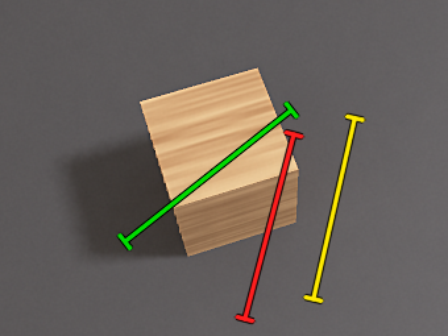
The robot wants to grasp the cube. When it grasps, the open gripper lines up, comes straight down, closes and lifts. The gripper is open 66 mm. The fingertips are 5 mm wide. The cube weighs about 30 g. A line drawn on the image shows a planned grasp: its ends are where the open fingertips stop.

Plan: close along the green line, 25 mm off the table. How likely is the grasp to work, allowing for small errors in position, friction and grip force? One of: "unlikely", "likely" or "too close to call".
likely
